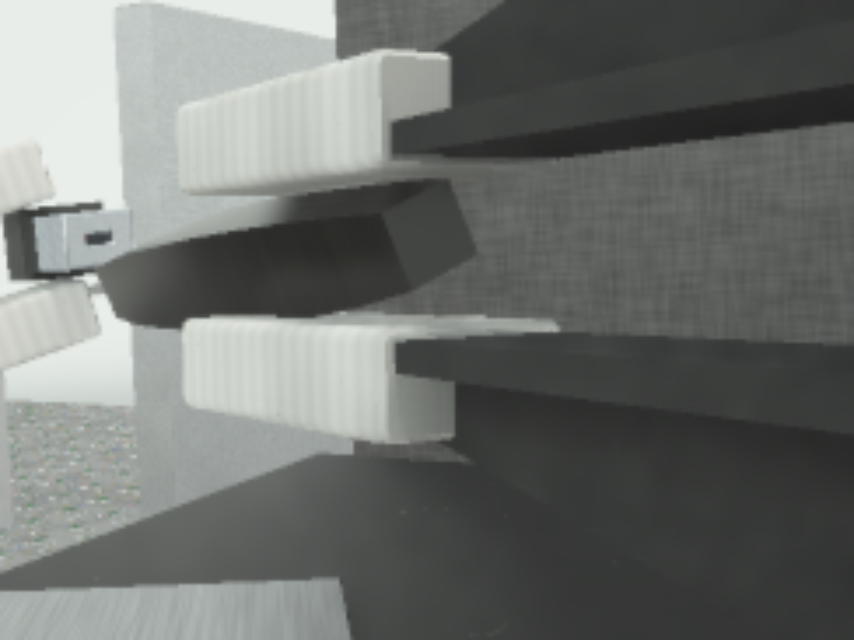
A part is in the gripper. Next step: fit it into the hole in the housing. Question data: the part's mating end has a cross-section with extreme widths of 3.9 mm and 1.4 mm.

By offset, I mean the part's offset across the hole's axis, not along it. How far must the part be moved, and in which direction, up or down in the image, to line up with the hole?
6.4 mm up
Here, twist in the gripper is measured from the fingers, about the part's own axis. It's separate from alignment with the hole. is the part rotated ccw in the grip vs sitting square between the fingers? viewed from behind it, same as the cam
yes
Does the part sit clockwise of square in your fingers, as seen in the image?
No
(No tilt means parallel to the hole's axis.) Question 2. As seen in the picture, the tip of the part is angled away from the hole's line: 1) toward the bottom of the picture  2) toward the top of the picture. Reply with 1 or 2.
1
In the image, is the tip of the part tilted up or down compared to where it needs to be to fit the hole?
down
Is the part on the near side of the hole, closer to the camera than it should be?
Yes
